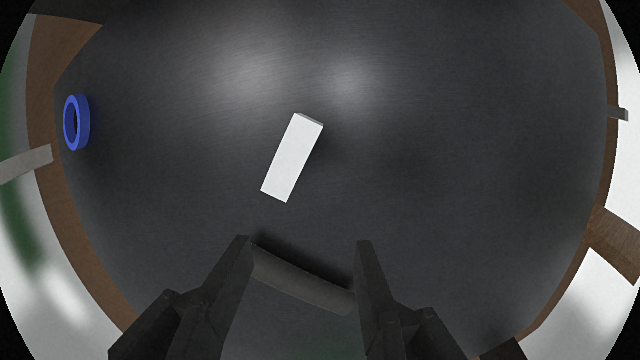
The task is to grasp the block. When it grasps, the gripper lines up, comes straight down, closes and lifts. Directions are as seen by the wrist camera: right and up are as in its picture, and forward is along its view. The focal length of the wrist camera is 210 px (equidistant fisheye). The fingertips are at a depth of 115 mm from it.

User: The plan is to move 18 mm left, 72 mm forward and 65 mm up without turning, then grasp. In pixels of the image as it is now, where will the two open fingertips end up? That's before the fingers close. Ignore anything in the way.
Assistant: [257, 155] and [322, 156]

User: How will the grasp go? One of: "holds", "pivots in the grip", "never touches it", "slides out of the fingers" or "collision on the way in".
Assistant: holds

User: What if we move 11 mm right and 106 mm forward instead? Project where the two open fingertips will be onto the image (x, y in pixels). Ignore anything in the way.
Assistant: [292, 219] and [348, 221]

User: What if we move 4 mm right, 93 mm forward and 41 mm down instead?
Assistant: [285, 259] and [342, 261]

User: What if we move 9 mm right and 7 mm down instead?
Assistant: [267, 263] and [369, 266]

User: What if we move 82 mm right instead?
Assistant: [390, 251] and [468, 244]

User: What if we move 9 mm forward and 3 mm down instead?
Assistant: [256, 251] and [351, 255]

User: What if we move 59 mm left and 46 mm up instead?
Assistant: [170, 175] and [250, 177]

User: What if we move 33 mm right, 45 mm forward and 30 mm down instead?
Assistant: [311, 269] and [383, 268]
